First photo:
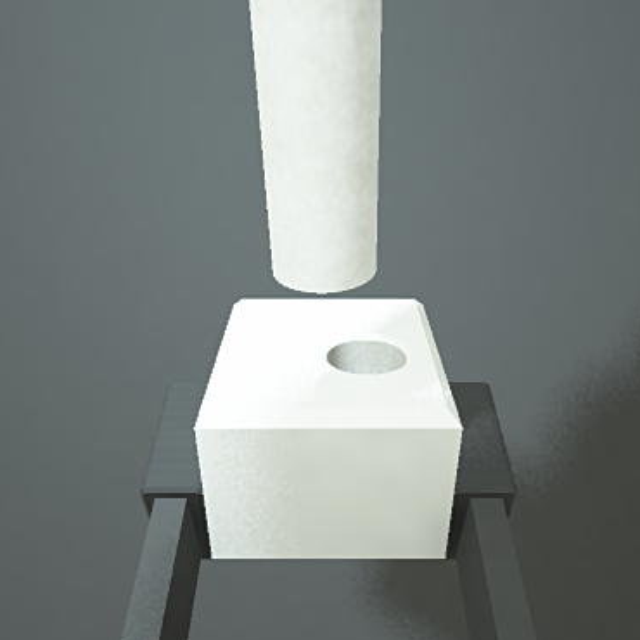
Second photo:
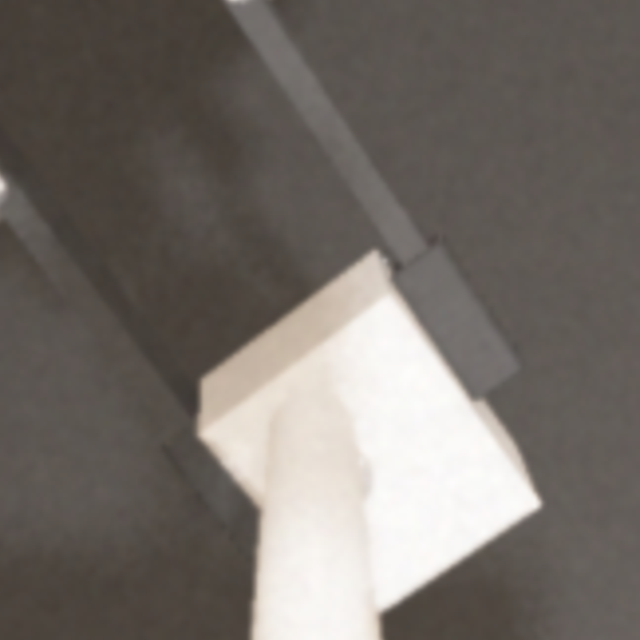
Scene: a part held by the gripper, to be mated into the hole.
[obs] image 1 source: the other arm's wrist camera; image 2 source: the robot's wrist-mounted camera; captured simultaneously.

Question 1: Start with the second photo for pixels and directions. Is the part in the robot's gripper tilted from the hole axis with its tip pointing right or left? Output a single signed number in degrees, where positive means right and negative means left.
1
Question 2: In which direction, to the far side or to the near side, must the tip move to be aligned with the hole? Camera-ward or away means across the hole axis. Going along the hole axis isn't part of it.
Far side
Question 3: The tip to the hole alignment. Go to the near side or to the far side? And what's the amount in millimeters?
Far side, 13.8 mm
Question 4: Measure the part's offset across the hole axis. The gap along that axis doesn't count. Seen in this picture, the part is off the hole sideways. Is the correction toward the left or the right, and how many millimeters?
Toward the right, 1.8 mm
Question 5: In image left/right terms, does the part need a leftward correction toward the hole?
No
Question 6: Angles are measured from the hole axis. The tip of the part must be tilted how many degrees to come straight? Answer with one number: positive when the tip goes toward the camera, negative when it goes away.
+6°
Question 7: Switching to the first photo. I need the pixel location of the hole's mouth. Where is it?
[366, 353]
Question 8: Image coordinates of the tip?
[324, 269]
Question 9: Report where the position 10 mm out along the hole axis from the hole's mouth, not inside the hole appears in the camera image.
[368, 279]
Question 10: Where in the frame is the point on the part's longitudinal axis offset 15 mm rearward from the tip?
[319, 105]
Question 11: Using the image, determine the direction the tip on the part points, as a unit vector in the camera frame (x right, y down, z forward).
[0.03, 0.79, 0.61]
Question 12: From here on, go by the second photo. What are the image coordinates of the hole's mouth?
[333, 484]
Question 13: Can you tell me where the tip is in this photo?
[312, 433]
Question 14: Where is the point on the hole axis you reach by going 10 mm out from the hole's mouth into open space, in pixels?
[337, 517]
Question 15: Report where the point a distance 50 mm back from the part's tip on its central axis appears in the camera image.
[315, 606]
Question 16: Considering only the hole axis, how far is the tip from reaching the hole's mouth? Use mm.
15.9 mm
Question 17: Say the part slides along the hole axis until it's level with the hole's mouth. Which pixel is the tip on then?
[307, 384]
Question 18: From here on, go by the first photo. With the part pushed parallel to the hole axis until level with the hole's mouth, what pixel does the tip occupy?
[325, 404]
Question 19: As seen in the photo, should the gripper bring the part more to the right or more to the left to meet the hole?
It should bring it more to the right.
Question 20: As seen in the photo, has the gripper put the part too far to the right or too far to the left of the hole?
It has put it too far to the left.
